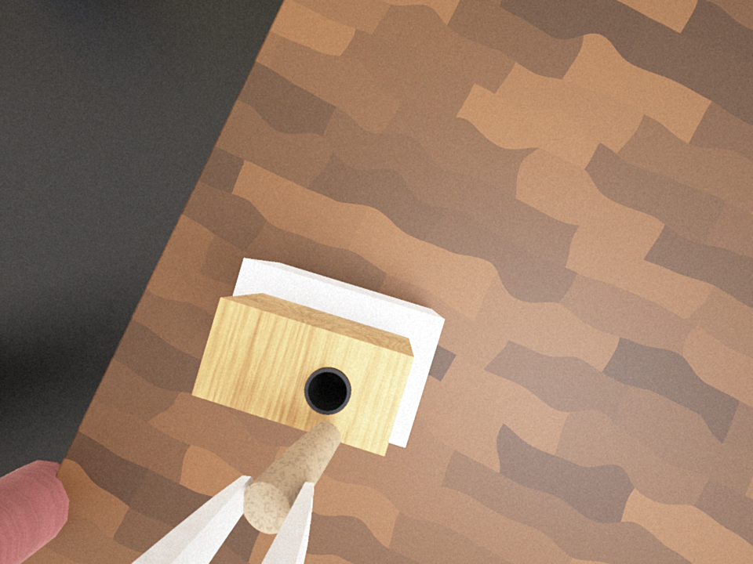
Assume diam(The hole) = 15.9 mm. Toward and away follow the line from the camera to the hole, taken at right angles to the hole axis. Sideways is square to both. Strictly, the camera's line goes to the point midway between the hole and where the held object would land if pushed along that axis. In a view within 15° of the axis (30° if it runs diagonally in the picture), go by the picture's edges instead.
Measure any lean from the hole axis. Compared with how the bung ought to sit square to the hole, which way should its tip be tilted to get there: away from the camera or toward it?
Away from the camera
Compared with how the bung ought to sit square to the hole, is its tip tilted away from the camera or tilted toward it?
Toward it
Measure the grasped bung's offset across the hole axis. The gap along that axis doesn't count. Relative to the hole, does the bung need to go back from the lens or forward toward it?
Forward toward the lens, 14.4 mm.
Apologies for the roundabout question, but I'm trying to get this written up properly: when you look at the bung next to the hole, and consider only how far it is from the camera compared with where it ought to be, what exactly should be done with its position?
Move it closer to the camera
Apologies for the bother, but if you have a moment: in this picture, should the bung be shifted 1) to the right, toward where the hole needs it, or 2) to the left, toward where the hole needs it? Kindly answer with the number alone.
2
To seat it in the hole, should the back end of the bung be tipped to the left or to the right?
right
